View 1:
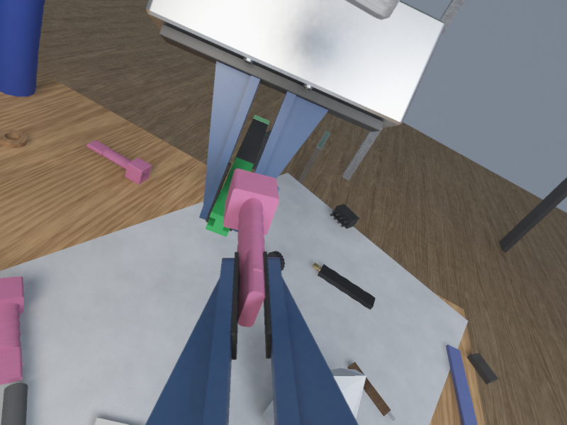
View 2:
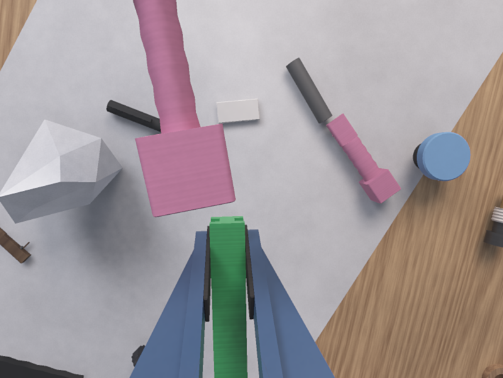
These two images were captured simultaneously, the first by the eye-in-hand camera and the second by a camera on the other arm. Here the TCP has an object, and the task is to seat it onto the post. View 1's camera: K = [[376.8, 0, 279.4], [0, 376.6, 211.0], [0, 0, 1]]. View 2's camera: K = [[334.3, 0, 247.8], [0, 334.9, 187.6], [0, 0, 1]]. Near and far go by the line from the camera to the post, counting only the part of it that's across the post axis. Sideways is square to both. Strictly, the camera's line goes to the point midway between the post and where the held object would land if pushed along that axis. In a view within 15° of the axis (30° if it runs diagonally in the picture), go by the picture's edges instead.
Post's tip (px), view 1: (219, 224)
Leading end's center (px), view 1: (250, 191)
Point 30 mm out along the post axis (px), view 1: (204, 260)
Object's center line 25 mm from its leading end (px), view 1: (250, 220)
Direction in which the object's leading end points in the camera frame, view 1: [-0.07, -0.54, 0.84]
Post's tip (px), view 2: (227, 219)
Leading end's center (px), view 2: (195, 200)
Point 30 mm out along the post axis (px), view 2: (225, 141)
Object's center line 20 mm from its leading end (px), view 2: (180, 126)
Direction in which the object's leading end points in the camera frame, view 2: [0.16, 0.97, 0.20]
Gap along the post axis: 13.1 mm
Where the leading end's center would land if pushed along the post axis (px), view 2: (197, 248)
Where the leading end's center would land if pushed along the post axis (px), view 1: (255, 178)
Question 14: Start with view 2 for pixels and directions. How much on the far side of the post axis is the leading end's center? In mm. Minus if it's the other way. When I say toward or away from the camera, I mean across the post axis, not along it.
-36.5
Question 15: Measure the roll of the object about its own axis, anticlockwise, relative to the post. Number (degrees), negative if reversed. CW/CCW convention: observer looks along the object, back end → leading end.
4
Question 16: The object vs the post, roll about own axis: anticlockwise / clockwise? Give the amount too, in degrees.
4° anticlockwise
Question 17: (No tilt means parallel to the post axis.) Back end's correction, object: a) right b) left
a
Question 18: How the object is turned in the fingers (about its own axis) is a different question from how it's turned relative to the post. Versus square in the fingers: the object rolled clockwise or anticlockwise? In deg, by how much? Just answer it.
16° clockwise
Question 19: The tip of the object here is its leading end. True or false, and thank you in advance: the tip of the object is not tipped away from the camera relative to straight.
False
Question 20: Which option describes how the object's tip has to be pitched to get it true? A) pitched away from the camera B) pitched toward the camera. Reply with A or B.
B
